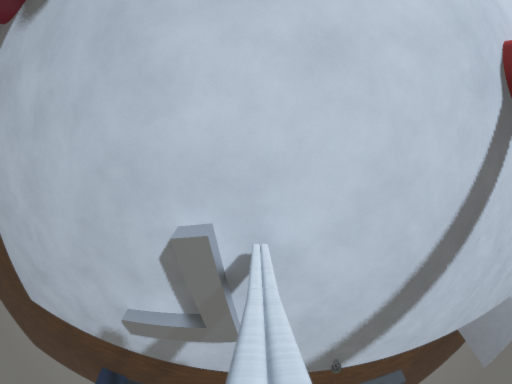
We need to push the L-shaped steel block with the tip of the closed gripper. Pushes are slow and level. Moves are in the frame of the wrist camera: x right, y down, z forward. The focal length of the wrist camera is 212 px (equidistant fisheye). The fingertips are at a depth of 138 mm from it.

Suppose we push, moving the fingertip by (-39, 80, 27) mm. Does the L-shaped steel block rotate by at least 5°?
Yes

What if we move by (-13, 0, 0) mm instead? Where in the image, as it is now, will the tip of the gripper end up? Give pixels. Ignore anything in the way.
(240, 252)

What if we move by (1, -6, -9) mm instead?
(262, 247)
